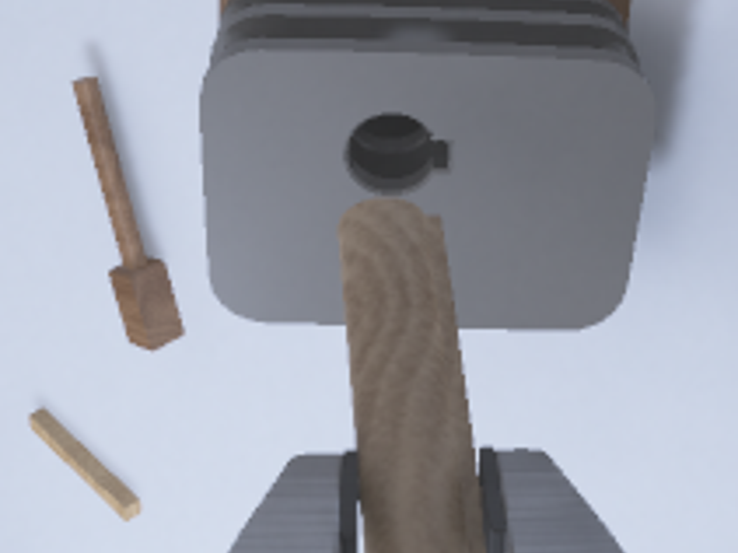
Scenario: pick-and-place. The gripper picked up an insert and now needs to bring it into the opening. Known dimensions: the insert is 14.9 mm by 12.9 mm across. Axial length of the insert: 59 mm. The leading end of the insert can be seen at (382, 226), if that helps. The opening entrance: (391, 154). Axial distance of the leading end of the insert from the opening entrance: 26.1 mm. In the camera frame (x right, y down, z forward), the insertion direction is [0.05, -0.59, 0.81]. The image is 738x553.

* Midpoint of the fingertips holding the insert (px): (418, 469)
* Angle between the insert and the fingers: 30°
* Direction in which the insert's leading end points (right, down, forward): [-0.05, -0.80, 0.59]
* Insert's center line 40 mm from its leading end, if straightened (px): (381, 412)
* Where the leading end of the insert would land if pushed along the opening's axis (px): (381, 137)
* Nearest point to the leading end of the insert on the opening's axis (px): (393, 245)

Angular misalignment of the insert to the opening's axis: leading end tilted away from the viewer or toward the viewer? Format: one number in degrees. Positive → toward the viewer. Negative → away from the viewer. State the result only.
18

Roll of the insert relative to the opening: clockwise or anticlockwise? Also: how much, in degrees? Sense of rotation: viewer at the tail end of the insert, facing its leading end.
Anticlockwise, 3°

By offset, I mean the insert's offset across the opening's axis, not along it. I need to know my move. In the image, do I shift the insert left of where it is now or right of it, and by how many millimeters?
Right of it, 1.6 mm

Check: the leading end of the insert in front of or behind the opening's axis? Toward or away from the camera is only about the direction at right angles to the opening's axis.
In front

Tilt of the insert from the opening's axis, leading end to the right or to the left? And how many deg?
Left, 5°

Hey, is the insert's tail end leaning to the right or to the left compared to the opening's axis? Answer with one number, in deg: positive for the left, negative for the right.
-5
